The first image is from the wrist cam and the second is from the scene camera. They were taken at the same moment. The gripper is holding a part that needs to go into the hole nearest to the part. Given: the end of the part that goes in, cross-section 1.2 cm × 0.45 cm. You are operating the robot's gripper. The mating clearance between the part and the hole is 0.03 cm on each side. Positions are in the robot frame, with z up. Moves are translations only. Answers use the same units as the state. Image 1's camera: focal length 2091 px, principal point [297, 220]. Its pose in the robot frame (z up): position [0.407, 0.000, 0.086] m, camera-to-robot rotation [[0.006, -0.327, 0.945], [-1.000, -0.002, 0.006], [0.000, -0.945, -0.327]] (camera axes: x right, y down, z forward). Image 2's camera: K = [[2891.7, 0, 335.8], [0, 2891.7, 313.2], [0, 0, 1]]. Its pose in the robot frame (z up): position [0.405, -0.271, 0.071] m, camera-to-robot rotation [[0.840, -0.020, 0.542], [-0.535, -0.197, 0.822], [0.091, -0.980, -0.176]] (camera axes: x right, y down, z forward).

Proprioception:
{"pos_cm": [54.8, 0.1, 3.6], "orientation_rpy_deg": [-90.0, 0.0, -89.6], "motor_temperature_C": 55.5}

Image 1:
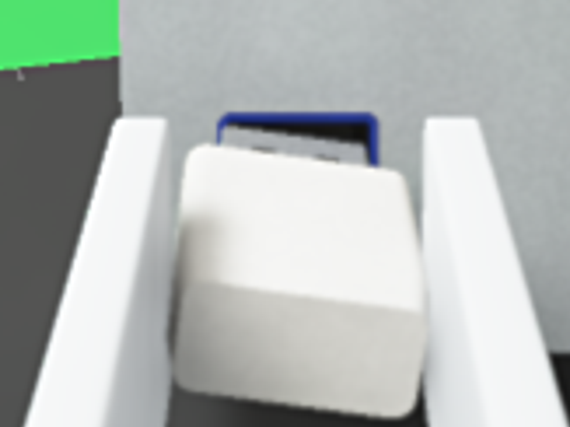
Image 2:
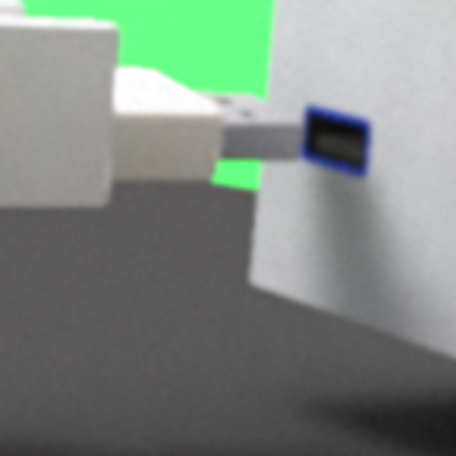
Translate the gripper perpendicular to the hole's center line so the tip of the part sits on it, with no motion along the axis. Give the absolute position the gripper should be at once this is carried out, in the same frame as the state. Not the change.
[54.8, 0.0, 3.5]
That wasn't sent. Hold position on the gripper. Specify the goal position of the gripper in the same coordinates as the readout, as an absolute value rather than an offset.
[54.8, 0.1, 3.6]
